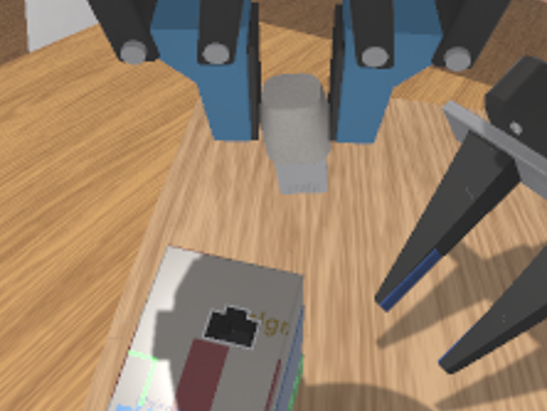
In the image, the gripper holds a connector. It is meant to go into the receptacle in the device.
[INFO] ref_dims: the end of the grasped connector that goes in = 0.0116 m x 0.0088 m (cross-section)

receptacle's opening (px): (231, 329)
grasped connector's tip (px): (304, 183)
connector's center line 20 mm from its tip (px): (296, 129)
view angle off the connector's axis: 37°
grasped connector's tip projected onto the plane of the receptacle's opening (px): (303, 222)

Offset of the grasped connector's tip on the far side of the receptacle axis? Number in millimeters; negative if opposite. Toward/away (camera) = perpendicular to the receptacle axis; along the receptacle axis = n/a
30.2

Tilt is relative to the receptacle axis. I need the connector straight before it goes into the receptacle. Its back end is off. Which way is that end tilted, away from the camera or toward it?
Away from the camera.

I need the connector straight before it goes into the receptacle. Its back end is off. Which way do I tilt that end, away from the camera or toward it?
Toward the camera.

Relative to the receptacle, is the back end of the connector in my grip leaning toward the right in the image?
No

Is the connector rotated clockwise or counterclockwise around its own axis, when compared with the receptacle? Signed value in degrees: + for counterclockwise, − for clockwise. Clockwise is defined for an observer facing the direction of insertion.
13

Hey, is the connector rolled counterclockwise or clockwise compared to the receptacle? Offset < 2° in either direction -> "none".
counterclockwise
